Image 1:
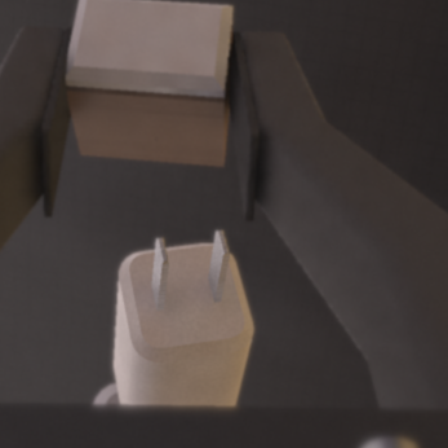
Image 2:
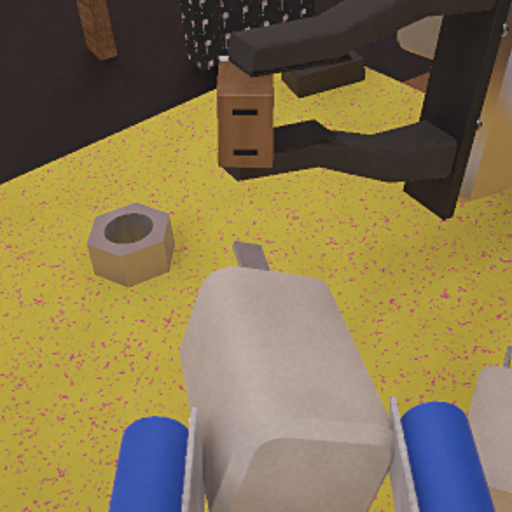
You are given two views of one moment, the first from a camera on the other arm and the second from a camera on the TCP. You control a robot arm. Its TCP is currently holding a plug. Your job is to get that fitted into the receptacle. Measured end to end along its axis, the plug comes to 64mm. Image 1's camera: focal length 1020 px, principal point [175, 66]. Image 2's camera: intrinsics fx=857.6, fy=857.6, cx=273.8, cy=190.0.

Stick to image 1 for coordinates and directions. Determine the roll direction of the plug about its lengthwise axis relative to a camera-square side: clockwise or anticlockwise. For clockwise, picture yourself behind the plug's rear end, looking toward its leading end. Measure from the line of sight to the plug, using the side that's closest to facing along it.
clockwise
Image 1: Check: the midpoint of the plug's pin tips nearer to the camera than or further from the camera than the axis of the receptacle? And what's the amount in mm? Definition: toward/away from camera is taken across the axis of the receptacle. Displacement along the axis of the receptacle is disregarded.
0 mm
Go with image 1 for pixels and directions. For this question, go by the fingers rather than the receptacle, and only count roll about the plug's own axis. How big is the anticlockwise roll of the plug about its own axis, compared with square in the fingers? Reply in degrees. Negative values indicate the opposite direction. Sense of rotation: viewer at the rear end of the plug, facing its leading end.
-21.1
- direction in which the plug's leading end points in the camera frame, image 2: [-0.21, -0.49, 0.84]
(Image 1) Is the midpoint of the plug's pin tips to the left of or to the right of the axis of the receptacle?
right
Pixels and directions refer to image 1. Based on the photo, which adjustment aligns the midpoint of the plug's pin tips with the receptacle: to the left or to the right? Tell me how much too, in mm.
5 mm left
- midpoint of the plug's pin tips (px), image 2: [238, 268]
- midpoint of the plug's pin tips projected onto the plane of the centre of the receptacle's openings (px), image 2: [241, 146]
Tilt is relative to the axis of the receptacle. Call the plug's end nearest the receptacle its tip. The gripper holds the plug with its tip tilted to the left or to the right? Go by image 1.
The tip is tilted to the right.
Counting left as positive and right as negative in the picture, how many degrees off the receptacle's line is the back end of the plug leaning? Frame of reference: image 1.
7.1°
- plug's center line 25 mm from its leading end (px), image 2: [260, 339]
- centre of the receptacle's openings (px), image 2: [245, 132]
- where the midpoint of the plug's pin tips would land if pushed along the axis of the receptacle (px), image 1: [185, 117]
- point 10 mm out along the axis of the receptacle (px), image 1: [160, 151]
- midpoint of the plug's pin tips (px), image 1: [193, 245]
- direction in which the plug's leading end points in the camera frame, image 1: [0.07, -0.70, -0.71]
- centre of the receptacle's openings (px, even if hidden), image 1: [157, 121]
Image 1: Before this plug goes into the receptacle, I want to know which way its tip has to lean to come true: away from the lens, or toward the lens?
Toward the lens
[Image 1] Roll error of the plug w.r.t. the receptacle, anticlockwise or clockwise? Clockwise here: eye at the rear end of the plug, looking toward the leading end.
clockwise
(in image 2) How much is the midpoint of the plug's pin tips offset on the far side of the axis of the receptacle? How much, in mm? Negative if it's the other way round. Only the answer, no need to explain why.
4
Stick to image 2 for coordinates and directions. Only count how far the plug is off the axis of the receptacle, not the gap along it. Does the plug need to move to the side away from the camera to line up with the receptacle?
No
